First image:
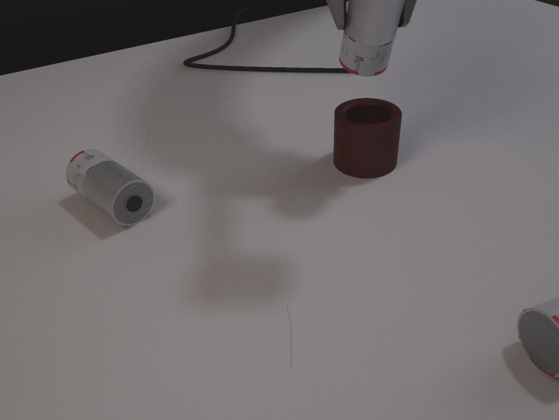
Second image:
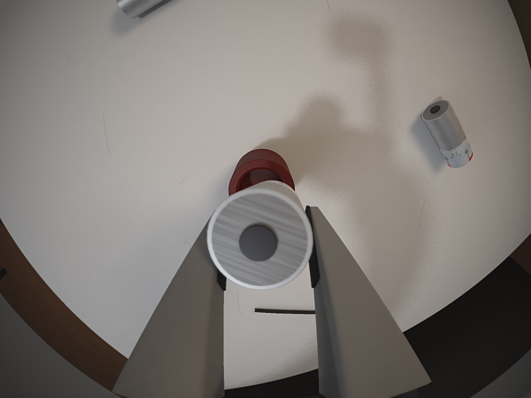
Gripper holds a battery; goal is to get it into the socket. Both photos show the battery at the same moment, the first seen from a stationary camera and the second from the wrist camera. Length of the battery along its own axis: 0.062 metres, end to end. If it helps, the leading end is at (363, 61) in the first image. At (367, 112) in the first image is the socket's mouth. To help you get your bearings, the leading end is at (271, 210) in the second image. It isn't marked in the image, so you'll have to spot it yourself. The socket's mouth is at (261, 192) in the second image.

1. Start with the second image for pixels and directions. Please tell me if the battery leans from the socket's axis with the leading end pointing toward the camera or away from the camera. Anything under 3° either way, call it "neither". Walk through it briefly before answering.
If it were straight, the battery would be seen about 25° from end-on
It's seen about 10° from end-on
Its rear end leans 25 - 10 = 15° toward the camera, so its leading end points away from the camera
=> away
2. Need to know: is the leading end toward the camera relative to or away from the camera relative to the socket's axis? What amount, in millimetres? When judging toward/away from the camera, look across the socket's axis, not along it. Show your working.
The second image: leading end at (271, 210), socket at (261, 192)
The first image: leading end at (363, 61), socket at (367, 112)
Let g be the gap along the axis, d the offset away from the second image's camera, and s the offset to the right in the second image
s ≈ 6.0 mm
In the second image it looks 9.8 mm out along the axis: 0.36 g + 0.93 d - 0.05 s = 9.8
In the first image it looks 33.6 mm out along the axis: 0.9 g + 0.44 d - 0.07 s = 33.6
Solving: g = 40.1 mm, d = -4.7 mm
=> 4.7 mm toward
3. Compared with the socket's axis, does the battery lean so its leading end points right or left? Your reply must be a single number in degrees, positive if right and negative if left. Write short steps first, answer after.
Leading end at (271, 210)
50 mm back along its center line: (262, 233)
If it were straight, that would be at (276, 267)
The difference has a component of 13.2 px left
At about 2.8 px/mm, that's 13.2 / 2.8 = 4.7 mm
Its rear end leans asin(4.7 / 50) = 5° that way, so its leading end points right
=> 5
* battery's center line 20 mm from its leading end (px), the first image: (368, 35)
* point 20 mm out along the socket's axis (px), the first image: (369, 86)
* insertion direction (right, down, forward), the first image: [0.04, 0.80, 0.60]
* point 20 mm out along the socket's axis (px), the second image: (261, 203)
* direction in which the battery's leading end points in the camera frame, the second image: [0.09, -0.12, 0.99]
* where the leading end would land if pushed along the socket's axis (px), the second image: (269, 185)
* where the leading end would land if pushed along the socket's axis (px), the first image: (360, 115)
